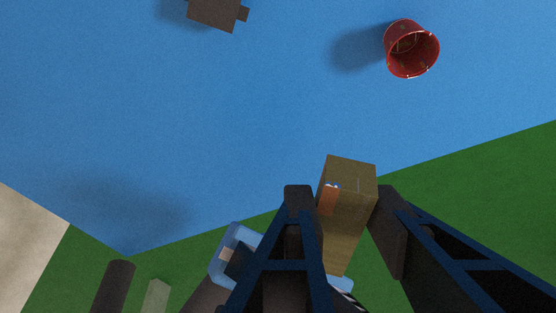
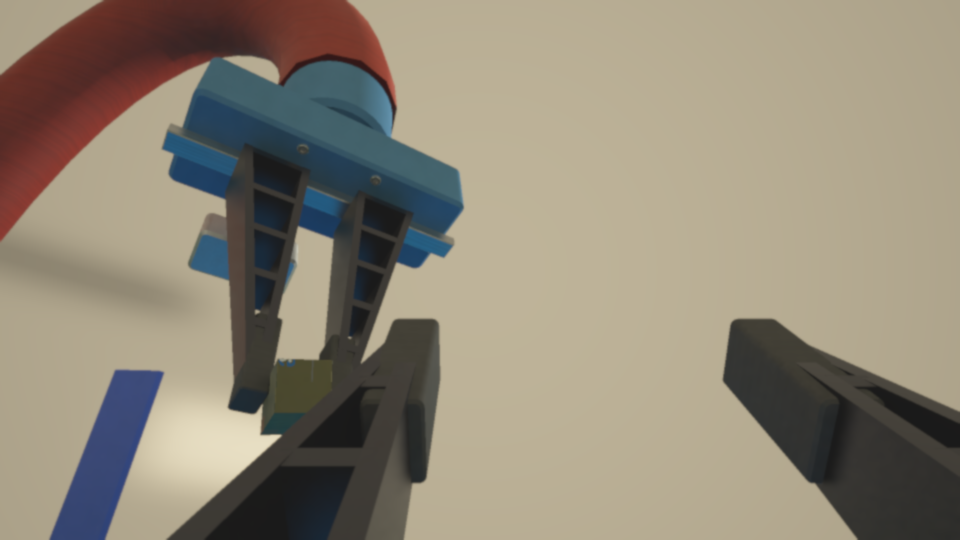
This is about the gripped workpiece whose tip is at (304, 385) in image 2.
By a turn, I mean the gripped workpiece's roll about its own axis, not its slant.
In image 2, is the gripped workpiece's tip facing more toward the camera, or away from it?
Toward

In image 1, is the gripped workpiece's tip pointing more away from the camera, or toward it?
Away

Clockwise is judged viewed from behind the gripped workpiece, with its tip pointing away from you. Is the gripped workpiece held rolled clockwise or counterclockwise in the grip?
Clockwise

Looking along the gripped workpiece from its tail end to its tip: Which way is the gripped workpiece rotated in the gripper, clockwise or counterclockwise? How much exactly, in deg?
Clockwise, 10.8°
